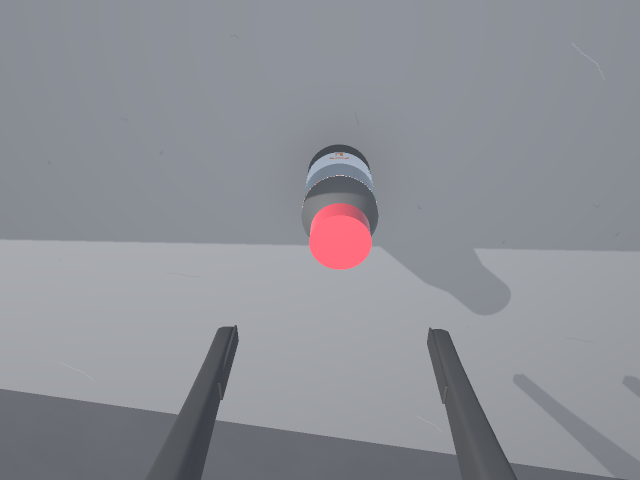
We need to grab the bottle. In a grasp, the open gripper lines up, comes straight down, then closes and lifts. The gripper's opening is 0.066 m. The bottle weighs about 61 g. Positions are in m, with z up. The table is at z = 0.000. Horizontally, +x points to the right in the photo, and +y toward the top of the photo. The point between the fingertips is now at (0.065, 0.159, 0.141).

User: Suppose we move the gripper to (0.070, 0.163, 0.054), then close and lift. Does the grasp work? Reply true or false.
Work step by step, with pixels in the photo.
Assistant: Open fingertips: (277, 213) and (406, 214)
Their height above the table: 0.054 m
Way in: clear.
The fingers overlap it by 0.032 m from their tips.
Width at the pads: 0.037 m
Once gripped, the pads press on it head-on.
Weight: about 61 g
Center of mass: (339, 200), 0.001 m horizontally from the middle of where it's gripped
The pads can hold that.
Answer: true
